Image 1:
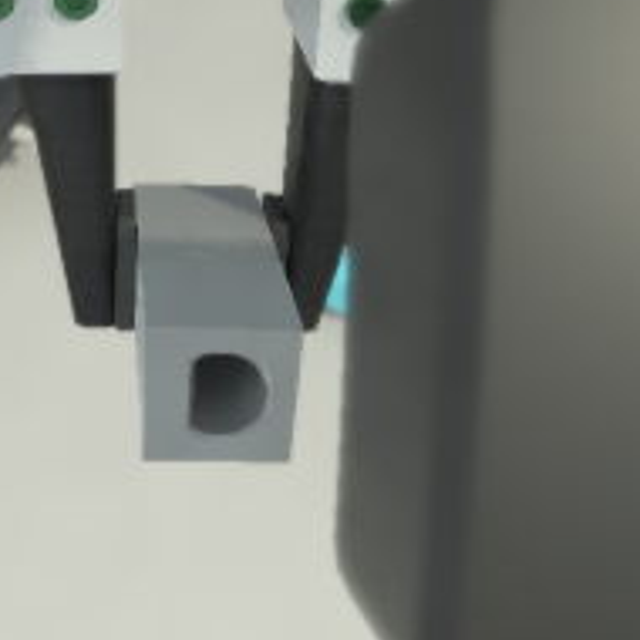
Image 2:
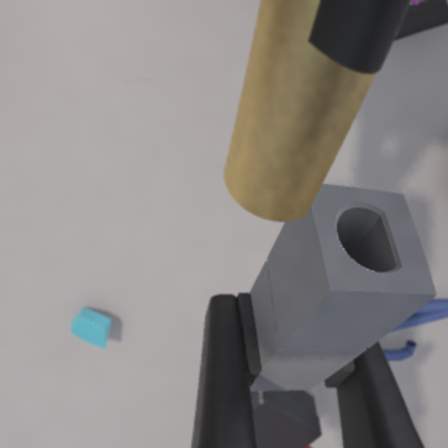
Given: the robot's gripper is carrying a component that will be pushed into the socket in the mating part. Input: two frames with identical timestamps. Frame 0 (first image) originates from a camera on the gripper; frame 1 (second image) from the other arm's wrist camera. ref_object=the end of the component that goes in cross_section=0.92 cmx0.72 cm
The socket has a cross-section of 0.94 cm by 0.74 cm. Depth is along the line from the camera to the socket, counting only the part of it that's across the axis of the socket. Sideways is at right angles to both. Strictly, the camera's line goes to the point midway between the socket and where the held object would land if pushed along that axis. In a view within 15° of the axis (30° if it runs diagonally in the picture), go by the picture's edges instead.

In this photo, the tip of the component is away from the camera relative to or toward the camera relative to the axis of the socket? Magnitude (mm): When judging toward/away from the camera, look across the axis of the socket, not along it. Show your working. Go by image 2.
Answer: Image 2: tip at (270, 184), socket at (372, 236)
Image 1: tip at (400, 437), socket at (220, 397)
Let g be the gap along the axis, d the offset away from image 2's camera, and s the offset to the right in image 2
s ≈ -12.0 mm
In image 2 it looks -2.2 mm out along the axis: 0.72 g + 0.69 d + 0.1 s = -2.2
In image 1 it looks 16.1 mm across the axis (right is positive): -0.76 d - 0.66 s = 16.1
Solving: g = 8.9 mm, d = -10.8 mm
So: toward, 10.8 mm
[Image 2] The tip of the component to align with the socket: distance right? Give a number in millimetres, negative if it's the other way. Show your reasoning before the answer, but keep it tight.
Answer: Tip at (270, 184), socket at (372, 236)
Gap along the axis ≈ 9.1 mm
Pushed straight in, it lands at (249, 238)
Its miss has a component of 104.0 px left
Scale that way ≈ 8.69 px/mm
Offset = 104.0 / 8.69 = 12.0 mm
So: 12.0
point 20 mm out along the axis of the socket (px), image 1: (239, 509)
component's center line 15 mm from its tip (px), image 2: (318, 49)
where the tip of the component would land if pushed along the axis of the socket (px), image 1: (382, 390)
